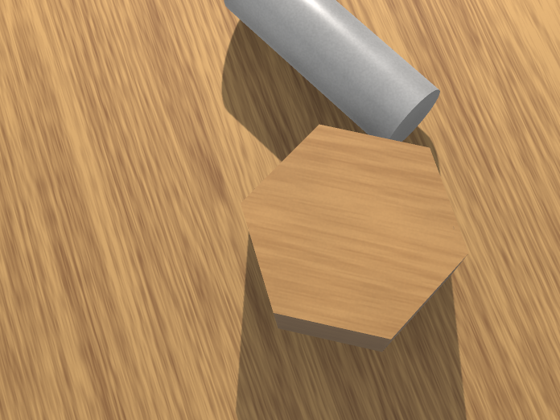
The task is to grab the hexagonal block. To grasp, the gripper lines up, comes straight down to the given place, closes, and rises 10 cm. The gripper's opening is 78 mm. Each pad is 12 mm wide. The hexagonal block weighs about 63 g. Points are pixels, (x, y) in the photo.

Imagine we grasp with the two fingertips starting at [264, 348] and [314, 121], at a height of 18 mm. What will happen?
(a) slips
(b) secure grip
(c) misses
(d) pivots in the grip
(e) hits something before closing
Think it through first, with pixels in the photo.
Way in: clear.
The fingers overlap it by 14 mm from their tips.
Width at the pads: 61 mm
Once gripped, the pads press on it head-on.
Weight: about 63 g
Center of mass: [351, 241], 20 mm horizontally from the middle of where it's gripped
The pads can hold that.
Answer: b
